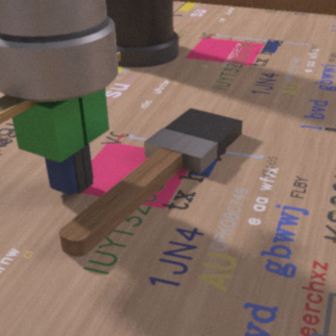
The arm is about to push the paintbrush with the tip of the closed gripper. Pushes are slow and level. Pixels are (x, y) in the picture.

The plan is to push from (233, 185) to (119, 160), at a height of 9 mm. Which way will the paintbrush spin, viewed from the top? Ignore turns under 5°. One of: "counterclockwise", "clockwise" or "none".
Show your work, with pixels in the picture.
In the picture, it goes mostly left.
The center of mass is at (170, 159).
The push's line passes below the center of mass.
Pushing left, below the center of mass, turns it clockwise.
Answer: clockwise
